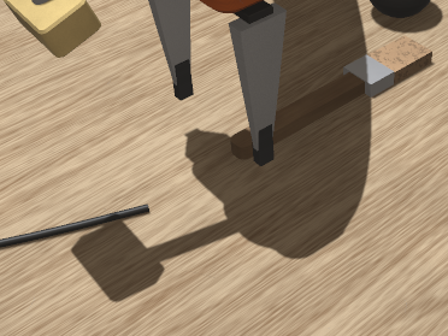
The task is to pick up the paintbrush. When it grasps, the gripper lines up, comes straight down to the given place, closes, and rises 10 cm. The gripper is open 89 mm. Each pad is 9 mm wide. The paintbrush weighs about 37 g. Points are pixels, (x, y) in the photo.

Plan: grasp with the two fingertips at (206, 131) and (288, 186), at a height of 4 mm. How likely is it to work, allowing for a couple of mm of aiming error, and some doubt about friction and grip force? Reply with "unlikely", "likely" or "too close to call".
too close to call
